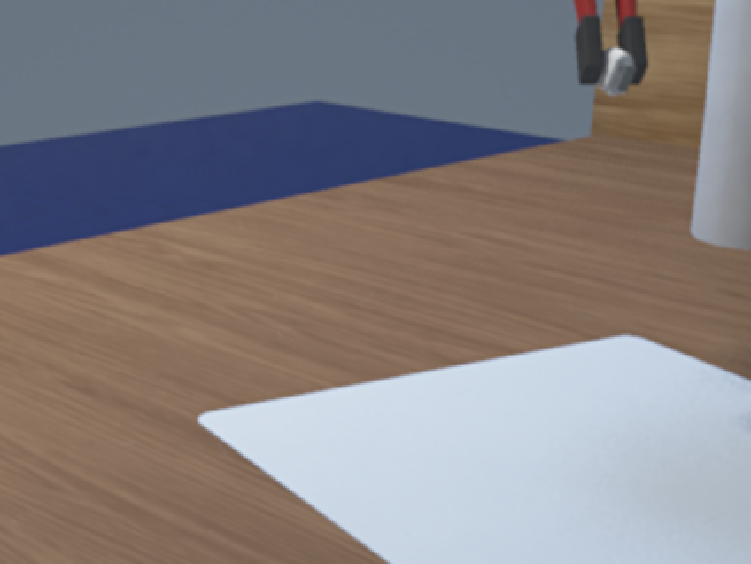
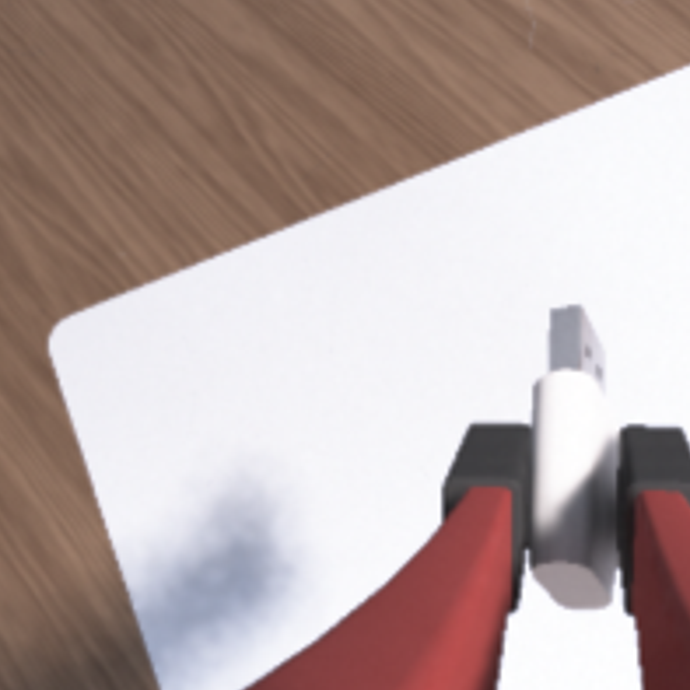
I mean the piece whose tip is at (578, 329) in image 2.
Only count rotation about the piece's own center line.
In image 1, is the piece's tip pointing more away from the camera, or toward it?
toward
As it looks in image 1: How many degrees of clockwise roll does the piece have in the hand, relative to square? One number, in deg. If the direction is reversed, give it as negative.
18
